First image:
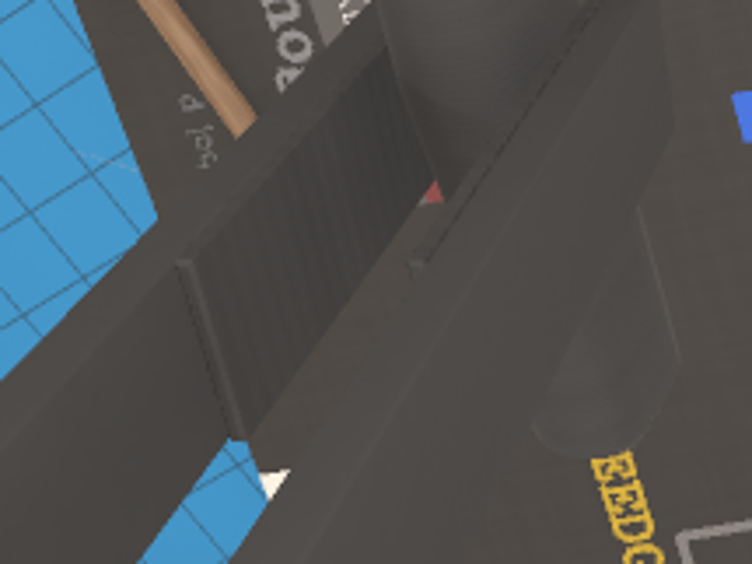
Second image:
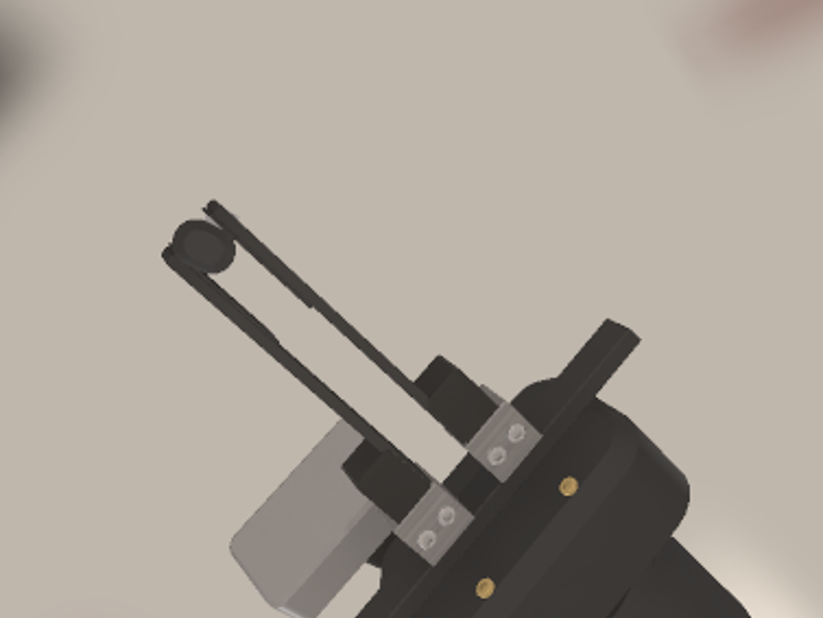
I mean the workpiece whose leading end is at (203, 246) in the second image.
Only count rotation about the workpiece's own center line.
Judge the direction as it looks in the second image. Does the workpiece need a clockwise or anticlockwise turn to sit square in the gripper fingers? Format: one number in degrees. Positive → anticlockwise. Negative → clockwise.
-16.3
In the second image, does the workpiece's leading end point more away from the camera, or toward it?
Toward
